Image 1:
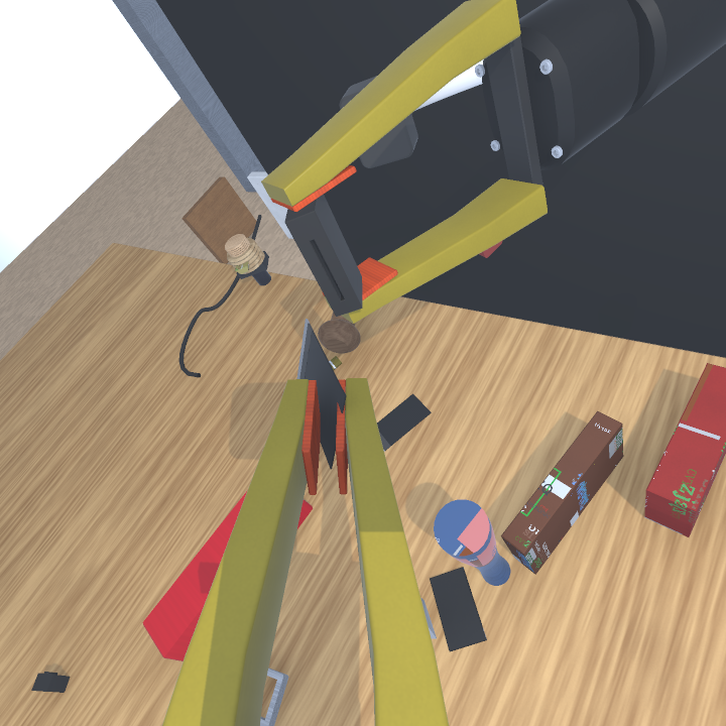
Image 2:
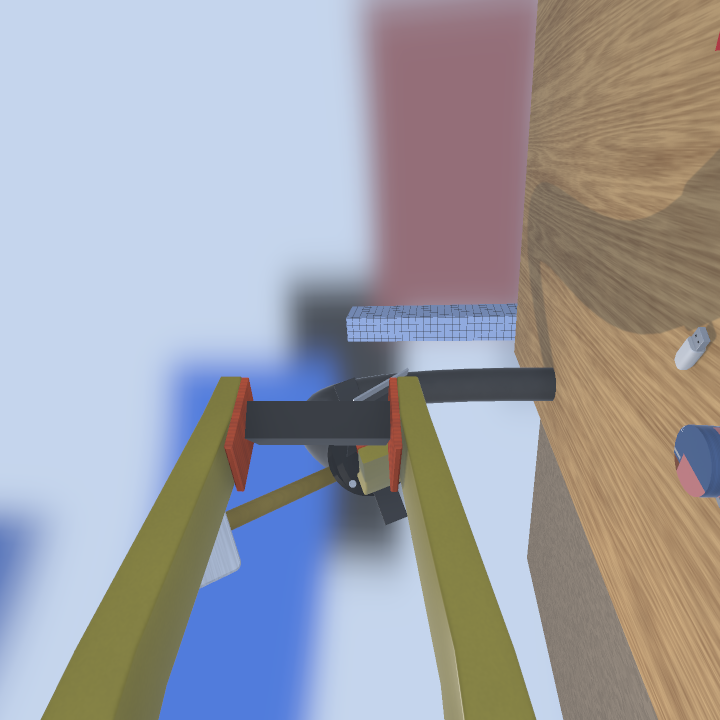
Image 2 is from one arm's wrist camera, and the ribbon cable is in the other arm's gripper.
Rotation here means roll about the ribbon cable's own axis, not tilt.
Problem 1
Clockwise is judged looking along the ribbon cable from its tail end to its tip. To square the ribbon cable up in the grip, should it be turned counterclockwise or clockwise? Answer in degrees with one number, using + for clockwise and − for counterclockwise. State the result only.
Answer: -12

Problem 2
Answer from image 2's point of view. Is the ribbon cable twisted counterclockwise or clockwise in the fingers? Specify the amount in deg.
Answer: counterclockwise, 12°

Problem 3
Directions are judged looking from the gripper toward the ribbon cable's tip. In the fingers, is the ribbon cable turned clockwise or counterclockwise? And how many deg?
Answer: clockwise, 12°
